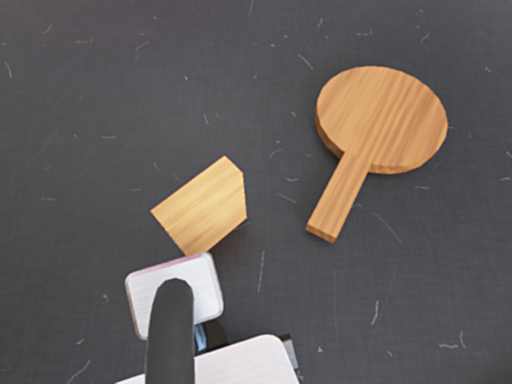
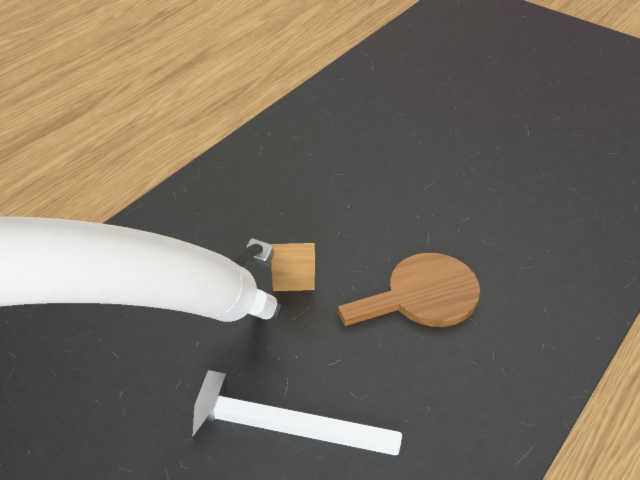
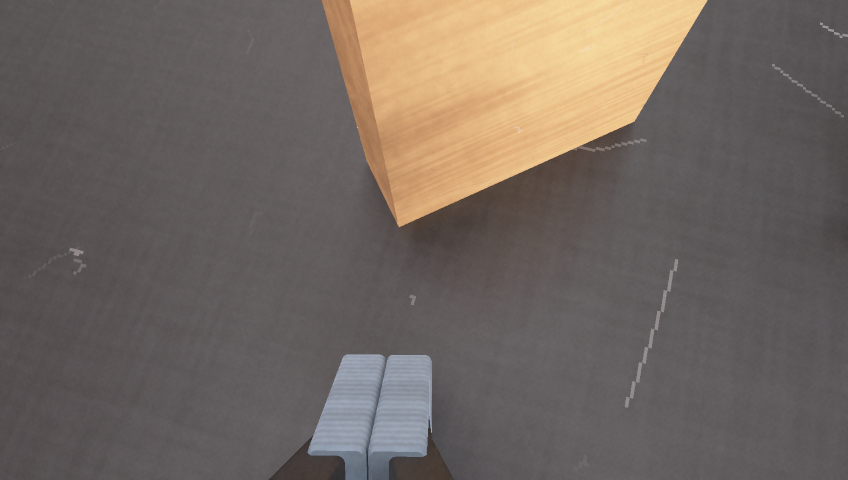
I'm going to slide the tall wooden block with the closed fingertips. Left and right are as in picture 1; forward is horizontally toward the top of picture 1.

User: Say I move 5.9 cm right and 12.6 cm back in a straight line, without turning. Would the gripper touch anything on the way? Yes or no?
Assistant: Yes
